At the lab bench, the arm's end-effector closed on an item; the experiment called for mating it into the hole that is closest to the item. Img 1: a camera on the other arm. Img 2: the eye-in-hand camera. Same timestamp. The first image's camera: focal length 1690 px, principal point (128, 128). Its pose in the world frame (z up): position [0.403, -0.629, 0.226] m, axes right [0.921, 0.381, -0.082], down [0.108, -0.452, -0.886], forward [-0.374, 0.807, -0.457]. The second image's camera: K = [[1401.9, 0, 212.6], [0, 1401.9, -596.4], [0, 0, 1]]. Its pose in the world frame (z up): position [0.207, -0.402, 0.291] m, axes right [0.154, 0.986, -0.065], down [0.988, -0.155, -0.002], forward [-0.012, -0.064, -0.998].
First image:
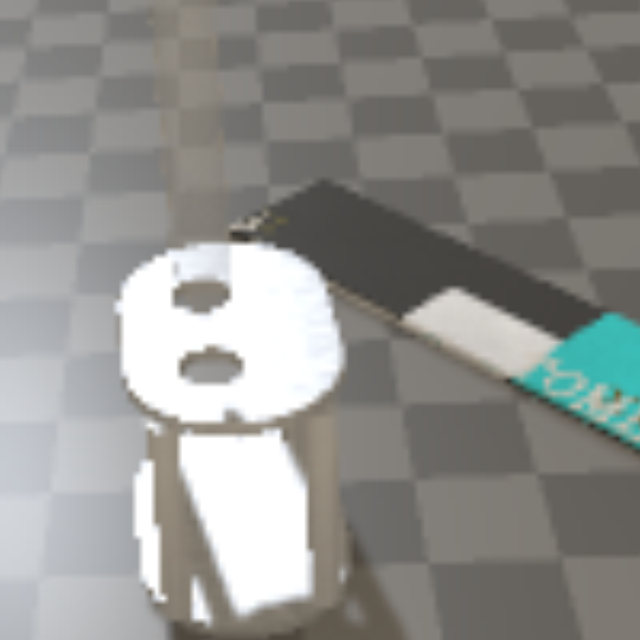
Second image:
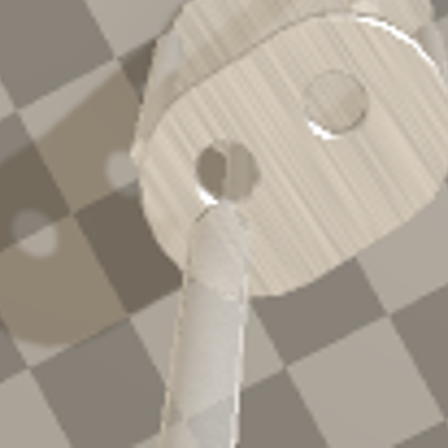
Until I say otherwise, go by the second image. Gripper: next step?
It's lined up and straight, so slide it straight in.
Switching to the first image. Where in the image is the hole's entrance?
(210, 366)
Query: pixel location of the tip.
(205, 317)
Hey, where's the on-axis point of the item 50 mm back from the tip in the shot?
(182, 12)
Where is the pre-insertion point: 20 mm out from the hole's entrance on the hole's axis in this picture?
(202, 254)
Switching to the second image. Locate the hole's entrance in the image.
(226, 174)
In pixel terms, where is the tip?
(223, 205)
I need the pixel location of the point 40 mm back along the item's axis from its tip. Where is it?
(202, 397)
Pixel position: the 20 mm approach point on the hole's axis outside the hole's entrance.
(218, 252)
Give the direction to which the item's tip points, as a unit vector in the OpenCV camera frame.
[0.07, 0.00, 1.00]
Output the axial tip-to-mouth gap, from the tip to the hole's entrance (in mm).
8.9 mm
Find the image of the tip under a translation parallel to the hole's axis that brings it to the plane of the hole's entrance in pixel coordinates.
(227, 172)
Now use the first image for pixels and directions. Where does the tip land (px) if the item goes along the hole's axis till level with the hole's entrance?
(209, 365)
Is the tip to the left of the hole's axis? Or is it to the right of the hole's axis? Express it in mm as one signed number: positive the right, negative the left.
-0.1
